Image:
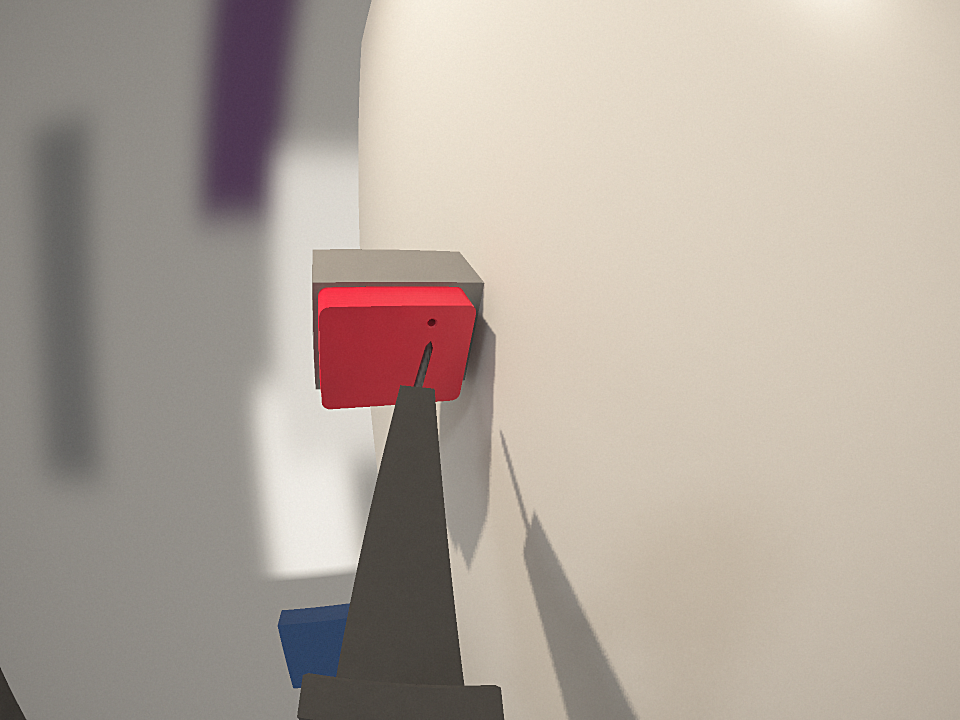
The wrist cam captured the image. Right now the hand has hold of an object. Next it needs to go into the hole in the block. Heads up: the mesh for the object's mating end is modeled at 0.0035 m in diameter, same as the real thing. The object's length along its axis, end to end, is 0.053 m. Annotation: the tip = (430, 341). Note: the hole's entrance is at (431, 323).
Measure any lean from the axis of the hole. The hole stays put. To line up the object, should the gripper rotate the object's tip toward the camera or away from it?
Rotate the tip 11° toward the camera.
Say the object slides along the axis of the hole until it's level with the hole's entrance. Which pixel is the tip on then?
(423, 326)
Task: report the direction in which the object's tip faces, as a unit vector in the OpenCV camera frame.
[0.06, -0.55, 0.83]
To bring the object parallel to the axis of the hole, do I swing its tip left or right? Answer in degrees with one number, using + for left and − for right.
21
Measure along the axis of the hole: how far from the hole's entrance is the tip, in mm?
14 mm
